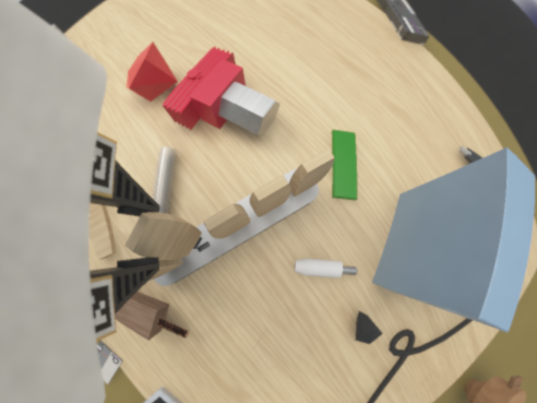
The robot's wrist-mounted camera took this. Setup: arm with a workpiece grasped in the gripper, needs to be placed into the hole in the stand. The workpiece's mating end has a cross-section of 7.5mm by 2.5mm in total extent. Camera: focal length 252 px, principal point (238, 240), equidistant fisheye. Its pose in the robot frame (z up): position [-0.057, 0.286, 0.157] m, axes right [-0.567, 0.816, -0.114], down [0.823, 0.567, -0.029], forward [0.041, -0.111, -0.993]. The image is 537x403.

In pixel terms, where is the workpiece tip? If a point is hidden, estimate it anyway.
(197, 242)

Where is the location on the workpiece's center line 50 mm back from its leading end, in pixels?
(146, 234)

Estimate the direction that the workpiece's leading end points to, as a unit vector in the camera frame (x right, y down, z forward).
[0.23, 0.07, 0.97]

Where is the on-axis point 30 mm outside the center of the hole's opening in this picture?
(187, 246)

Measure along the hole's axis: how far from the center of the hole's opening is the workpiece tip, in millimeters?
Unclear from nearly end-on: probably 1 to 17 mm. A look from the side would settle it.

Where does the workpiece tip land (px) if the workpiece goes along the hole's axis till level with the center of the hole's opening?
(202, 242)

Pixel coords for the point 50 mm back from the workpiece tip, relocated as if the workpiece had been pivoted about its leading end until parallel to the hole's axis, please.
(160, 239)

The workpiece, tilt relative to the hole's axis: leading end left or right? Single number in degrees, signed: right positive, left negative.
6.9

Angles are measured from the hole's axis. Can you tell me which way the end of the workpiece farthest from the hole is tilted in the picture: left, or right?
Left

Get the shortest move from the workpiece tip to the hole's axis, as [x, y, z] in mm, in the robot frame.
[1.4, 2.0, 0.0]

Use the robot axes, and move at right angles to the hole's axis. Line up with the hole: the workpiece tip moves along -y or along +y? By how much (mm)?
+y, 2.0 mm

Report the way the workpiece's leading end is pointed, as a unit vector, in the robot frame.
[-0.03, 0.12, -0.99]

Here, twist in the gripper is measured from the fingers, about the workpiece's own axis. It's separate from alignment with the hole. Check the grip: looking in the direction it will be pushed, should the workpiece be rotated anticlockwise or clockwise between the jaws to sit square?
It should be rotated anticlockwise between the jaws.

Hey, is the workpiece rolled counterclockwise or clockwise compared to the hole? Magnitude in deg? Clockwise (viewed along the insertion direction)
counterclockwise, 27.5°

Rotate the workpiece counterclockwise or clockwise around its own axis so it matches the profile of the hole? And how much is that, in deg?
clockwise, 27.5°

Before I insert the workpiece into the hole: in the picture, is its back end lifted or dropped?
Lifted

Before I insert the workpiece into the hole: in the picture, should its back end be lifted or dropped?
Dropped

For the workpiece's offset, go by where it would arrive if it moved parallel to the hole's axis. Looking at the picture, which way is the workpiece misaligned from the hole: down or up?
Up

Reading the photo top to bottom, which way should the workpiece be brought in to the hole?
Toward the bottom
